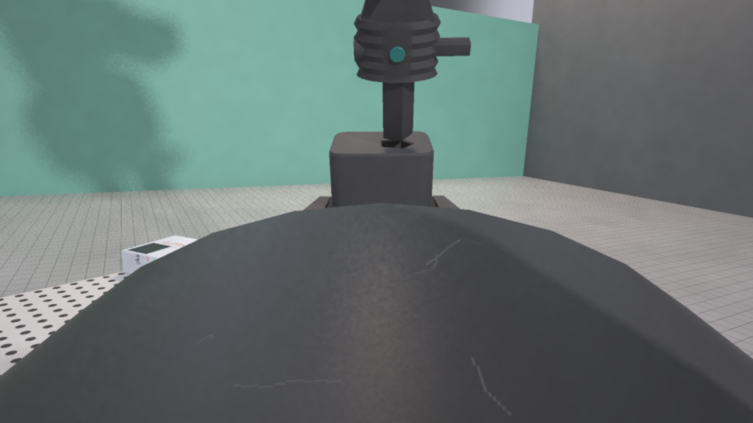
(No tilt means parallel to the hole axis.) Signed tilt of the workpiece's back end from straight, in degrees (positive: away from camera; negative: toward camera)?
-16°
